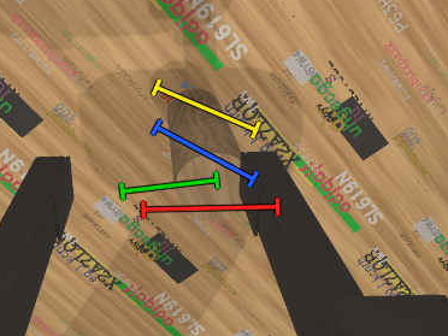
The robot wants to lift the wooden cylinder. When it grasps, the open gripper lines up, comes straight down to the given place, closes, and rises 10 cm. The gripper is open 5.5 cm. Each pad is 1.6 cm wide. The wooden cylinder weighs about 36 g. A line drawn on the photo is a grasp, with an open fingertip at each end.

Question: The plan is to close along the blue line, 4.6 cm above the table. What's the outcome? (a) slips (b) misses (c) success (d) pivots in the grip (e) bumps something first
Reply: c
